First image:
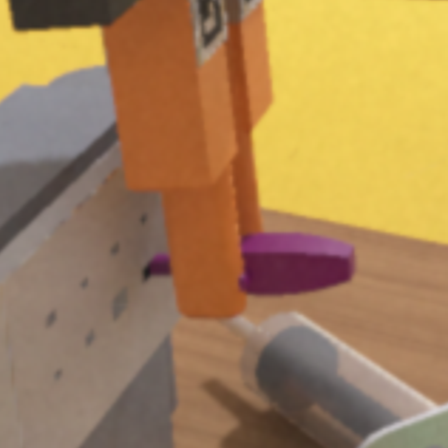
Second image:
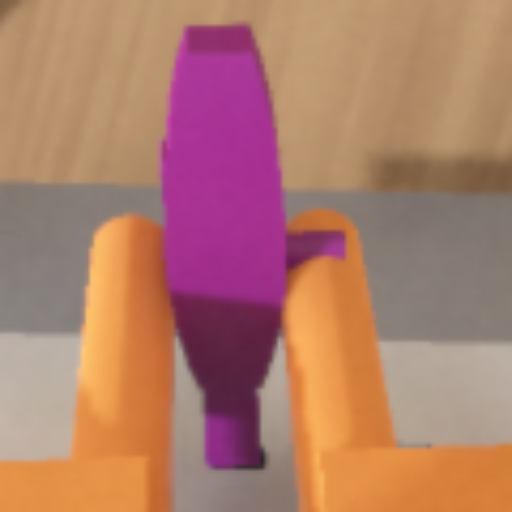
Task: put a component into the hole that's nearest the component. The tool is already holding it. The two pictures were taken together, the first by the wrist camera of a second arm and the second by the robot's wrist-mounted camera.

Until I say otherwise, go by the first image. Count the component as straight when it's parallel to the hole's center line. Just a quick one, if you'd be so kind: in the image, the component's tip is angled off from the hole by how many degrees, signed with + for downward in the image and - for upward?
+6.5°

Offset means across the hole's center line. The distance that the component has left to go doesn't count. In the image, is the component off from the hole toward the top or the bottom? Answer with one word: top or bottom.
top

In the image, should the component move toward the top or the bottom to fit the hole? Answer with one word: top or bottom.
bottom

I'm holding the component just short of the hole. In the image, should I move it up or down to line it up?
down

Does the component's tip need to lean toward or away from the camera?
It needs to lean away from the camera.

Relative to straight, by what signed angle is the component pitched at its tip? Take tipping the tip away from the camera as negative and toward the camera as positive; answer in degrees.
+2.2°

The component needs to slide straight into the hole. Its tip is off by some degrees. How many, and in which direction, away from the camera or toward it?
2.2 degrees, toward the camera.
